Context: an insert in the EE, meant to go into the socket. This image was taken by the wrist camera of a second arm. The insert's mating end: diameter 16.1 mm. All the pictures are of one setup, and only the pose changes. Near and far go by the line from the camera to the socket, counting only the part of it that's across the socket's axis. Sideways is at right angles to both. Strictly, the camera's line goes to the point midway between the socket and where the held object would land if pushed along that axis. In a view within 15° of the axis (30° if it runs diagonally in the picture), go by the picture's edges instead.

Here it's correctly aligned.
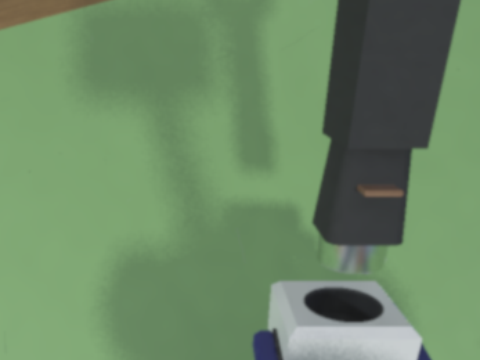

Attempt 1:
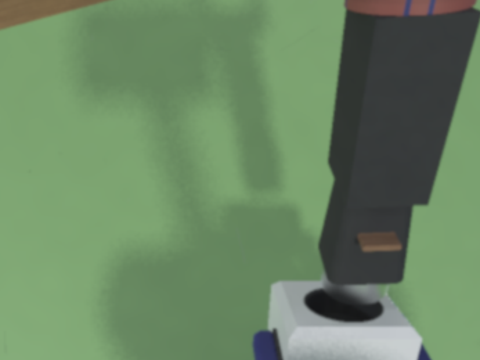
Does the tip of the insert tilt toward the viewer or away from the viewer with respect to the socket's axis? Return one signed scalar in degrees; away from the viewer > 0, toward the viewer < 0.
13.2
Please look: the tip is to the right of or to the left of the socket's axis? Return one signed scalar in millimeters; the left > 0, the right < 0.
-1.9
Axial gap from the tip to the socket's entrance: 4.6 mm

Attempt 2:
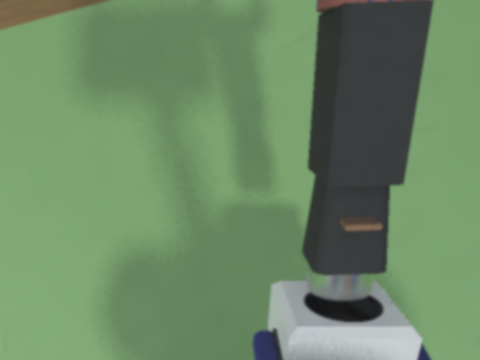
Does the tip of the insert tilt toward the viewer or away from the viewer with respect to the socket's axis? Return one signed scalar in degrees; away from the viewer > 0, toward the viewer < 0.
-0.6
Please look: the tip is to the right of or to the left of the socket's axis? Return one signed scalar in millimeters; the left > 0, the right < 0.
1.6
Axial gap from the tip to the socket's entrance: 3.5 mm

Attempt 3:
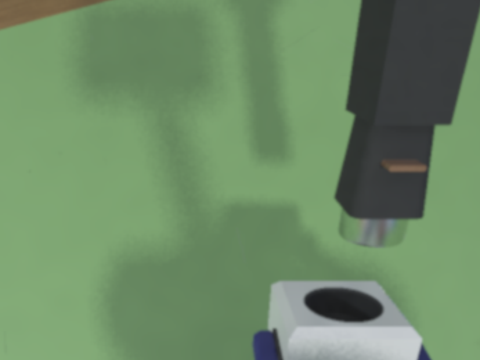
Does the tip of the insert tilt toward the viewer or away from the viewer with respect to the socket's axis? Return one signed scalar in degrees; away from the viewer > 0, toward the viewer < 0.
2.1
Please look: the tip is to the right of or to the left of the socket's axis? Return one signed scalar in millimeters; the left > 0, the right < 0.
-3.8
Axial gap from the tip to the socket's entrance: 15.5 mm

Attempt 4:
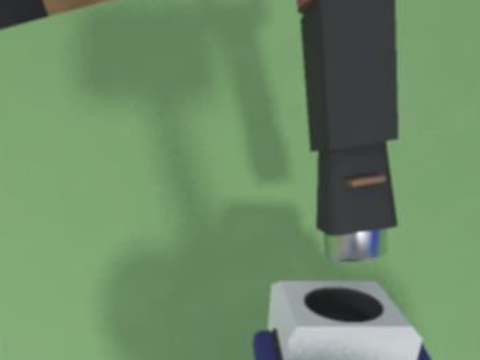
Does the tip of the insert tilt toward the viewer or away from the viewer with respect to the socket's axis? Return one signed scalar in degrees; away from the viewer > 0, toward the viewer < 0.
-7.5
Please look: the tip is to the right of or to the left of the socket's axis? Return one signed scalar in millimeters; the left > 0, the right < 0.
-1.2
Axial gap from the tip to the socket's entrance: 8.2 mm

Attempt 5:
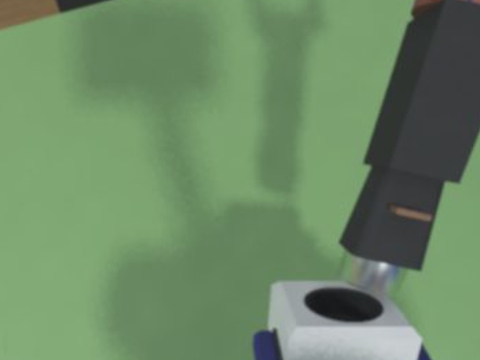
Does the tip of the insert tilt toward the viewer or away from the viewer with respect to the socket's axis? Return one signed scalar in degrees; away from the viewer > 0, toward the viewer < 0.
-11.8
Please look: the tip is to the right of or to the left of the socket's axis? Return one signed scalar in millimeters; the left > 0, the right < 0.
-5.0
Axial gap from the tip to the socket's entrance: 4.0 mm

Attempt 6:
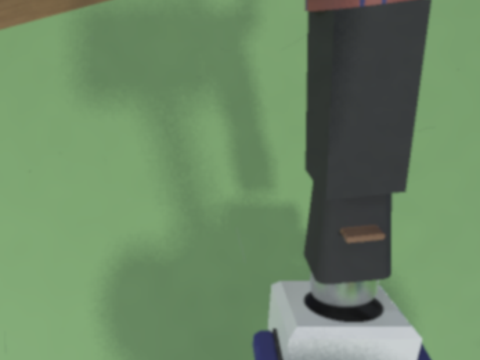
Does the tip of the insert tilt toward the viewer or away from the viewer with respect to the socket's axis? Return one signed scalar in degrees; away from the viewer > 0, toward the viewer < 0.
5.8
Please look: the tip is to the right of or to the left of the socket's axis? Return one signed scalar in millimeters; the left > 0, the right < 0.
0.5
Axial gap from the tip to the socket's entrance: 3.9 mm
